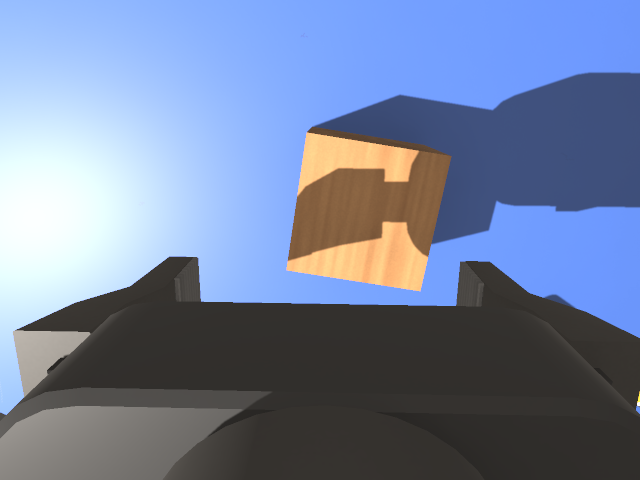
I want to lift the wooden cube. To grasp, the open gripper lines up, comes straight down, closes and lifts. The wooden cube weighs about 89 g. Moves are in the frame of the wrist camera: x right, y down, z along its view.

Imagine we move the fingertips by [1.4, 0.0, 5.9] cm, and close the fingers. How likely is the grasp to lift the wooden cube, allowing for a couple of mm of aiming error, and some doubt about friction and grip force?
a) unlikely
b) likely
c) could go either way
a
